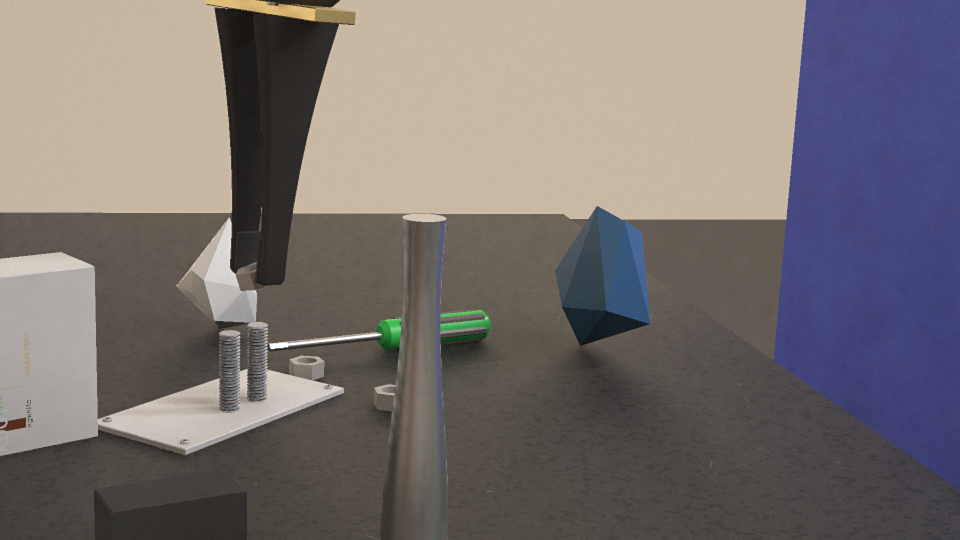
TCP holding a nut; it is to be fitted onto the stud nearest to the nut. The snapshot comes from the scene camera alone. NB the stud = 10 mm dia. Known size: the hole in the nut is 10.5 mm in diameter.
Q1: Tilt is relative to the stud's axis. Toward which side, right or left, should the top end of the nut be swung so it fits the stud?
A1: right
